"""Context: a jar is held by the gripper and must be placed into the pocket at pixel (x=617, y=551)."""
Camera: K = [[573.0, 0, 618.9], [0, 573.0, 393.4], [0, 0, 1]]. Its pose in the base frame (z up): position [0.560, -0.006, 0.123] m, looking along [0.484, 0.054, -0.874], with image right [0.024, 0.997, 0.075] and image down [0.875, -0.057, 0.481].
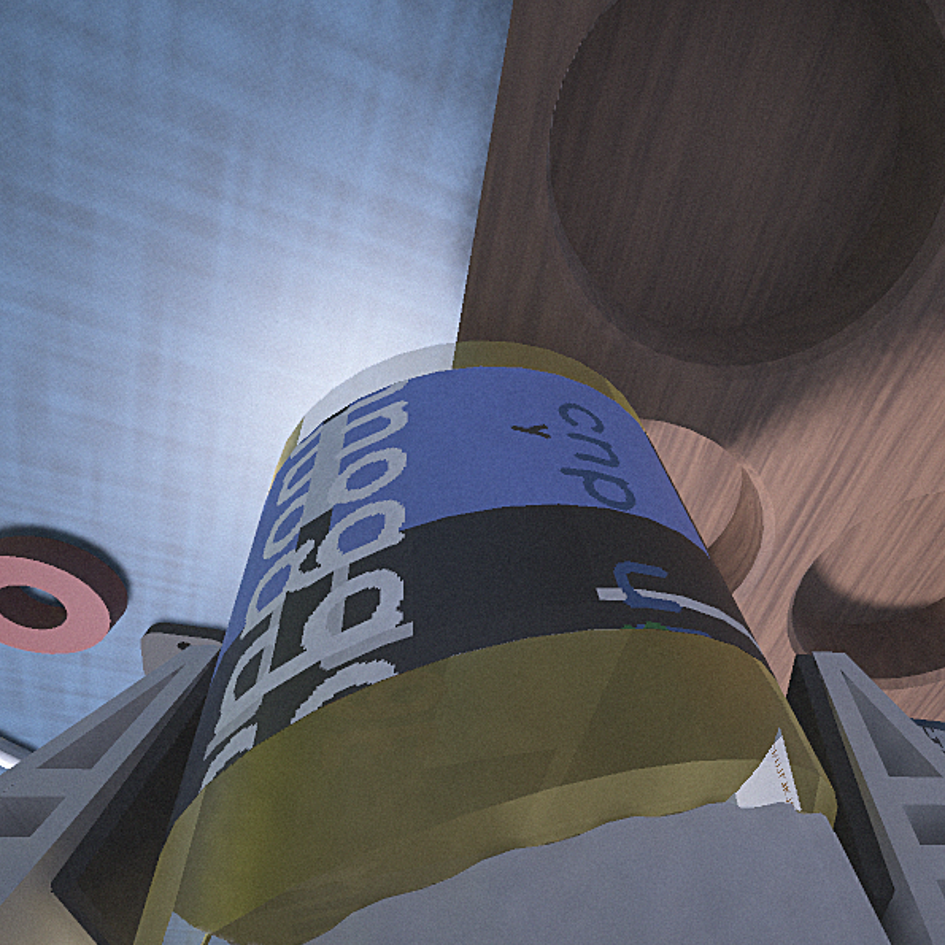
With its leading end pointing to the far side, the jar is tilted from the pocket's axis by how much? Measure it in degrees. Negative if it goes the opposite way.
-5

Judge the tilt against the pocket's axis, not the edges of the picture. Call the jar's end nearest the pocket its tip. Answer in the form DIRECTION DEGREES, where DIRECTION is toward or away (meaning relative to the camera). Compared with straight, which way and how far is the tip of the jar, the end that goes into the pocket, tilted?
toward 5
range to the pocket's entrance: 13.1 cm

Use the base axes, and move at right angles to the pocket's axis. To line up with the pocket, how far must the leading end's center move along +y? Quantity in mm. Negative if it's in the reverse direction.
24
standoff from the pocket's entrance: 14 mm

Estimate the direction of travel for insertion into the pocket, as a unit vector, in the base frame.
[0.00, 0.00, -1.00]
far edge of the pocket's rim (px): (607, 650)

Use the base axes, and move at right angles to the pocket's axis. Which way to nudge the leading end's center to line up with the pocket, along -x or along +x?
+x
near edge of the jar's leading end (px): (470, 346)
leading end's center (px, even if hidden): (477, 490)

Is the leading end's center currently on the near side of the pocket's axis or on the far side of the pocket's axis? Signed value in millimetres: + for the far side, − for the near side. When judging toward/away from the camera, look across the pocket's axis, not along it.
-27

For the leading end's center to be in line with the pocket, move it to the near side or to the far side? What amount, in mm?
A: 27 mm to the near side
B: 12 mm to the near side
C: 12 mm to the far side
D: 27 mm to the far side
D
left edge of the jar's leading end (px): (294, 515)

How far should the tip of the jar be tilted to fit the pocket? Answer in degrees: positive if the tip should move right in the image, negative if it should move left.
+12°

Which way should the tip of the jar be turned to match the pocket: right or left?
Right
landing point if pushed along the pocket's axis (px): (487, 445)
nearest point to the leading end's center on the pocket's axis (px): (622, 601)

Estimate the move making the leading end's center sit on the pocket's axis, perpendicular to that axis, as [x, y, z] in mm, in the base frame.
[29.8, 24.4, 0.0]
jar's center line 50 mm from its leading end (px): (518, 822)
